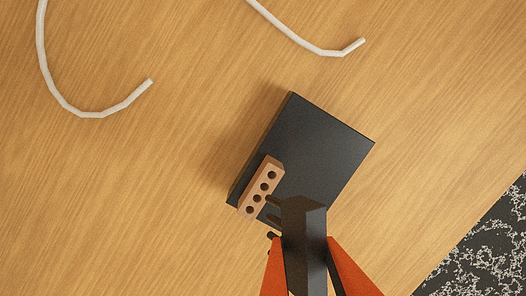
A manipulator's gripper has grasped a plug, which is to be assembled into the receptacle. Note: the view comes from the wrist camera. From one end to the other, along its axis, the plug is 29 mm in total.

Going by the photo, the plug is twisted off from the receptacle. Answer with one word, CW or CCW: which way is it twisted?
CCW

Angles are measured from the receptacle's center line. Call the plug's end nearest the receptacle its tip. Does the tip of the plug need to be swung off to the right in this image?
Yes.

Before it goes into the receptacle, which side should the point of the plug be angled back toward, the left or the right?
It should be angled back toward the right.

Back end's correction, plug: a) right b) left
b

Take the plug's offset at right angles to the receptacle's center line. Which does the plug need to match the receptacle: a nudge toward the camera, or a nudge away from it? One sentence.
It needs a nudge away from the camera.

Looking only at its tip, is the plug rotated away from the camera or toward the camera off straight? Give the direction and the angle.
Away from the camera, 4.6°

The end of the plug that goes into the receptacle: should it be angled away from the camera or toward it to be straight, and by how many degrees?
Toward the camera, 4.6°

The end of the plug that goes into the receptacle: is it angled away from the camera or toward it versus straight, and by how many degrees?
Away from the camera, 4.6°

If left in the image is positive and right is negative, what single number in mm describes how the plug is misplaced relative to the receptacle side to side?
-3.3 mm

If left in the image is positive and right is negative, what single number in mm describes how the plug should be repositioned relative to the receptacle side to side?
+3.3 mm

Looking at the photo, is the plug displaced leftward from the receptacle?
No
